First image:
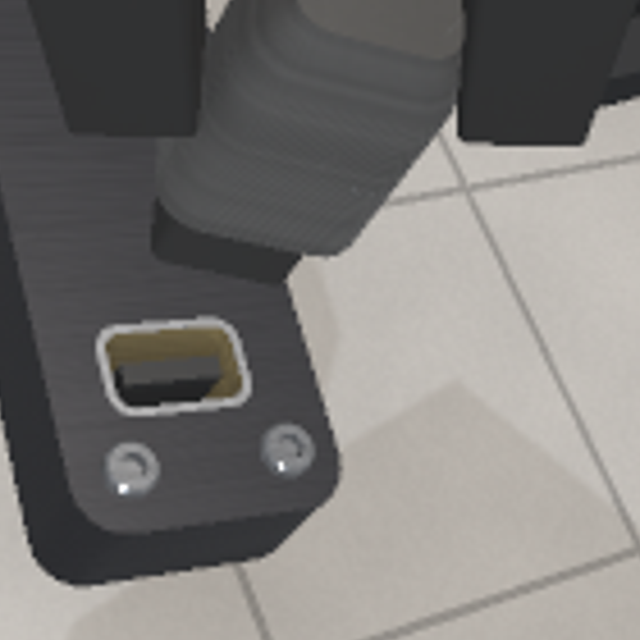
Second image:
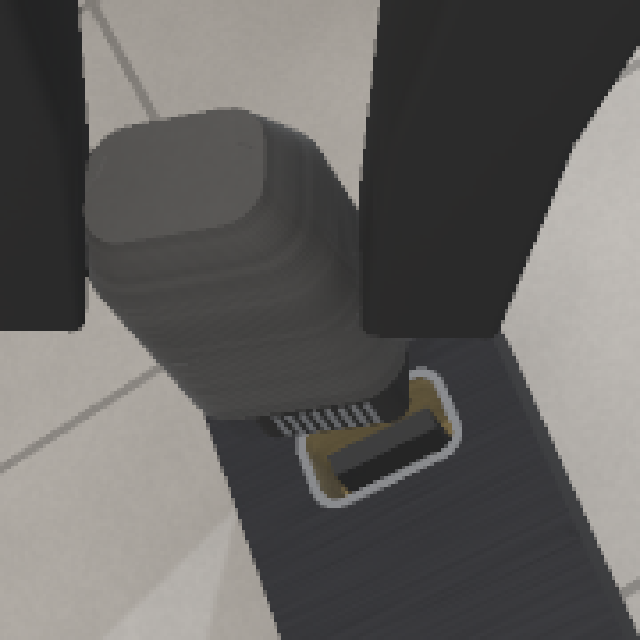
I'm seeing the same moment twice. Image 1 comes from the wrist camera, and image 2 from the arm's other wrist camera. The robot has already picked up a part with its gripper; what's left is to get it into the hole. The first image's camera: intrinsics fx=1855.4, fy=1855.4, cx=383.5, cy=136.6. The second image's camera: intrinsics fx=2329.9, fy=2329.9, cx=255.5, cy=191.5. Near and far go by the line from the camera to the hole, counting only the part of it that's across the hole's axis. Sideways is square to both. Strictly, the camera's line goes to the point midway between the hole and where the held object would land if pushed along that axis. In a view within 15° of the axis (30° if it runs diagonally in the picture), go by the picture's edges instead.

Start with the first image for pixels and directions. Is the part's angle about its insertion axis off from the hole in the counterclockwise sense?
No.

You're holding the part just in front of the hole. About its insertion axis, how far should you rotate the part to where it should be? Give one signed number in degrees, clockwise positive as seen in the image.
-18.6°

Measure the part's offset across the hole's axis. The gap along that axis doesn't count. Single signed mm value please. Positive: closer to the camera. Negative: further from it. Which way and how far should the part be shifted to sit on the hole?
1.8

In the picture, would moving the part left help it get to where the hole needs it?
No

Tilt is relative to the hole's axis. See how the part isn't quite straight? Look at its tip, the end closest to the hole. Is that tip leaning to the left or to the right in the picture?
Right

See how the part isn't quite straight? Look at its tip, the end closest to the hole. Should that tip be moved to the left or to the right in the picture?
Left

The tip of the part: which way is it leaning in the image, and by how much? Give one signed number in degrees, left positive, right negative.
-1.6°
